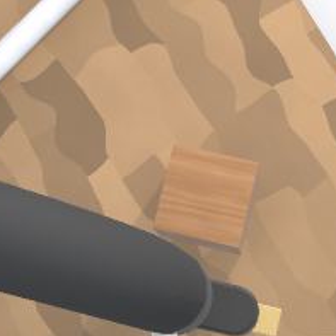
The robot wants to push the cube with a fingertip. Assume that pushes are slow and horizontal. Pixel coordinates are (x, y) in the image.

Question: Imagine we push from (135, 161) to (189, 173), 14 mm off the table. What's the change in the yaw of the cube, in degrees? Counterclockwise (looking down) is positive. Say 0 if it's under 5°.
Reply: -15
